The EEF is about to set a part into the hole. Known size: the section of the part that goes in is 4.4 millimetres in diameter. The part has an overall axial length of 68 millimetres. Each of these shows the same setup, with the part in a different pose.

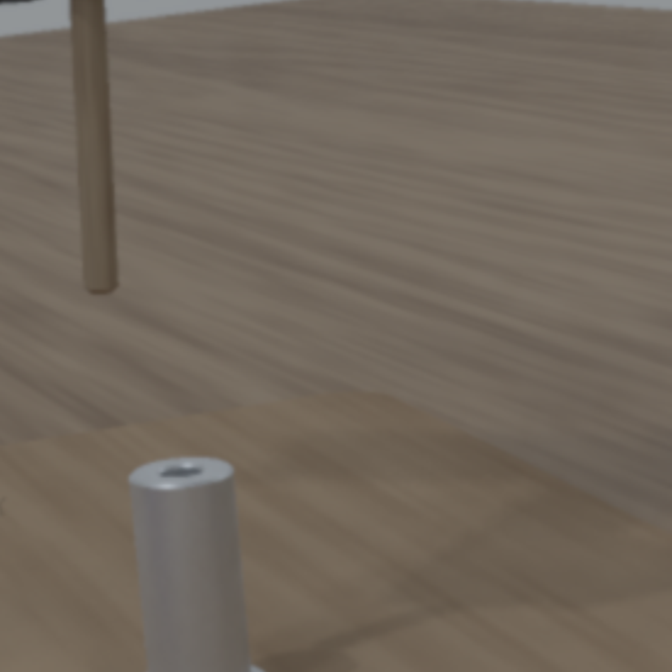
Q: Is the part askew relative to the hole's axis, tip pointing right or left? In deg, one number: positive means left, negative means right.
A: 2.7

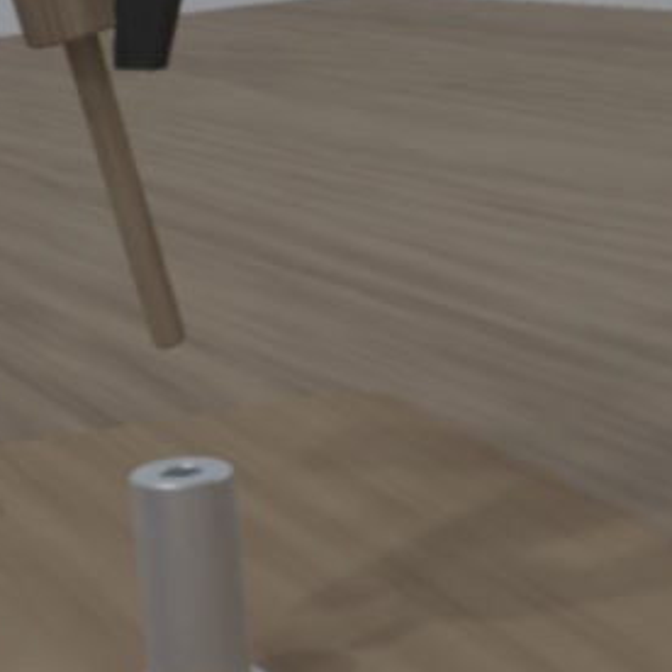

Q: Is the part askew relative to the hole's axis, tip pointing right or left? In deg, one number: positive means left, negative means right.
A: -10.8

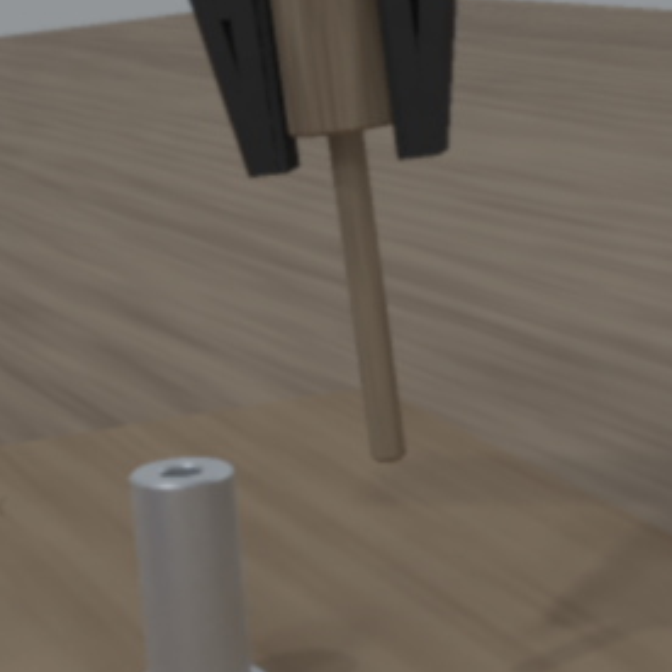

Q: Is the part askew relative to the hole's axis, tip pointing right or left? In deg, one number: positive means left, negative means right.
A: -3.1
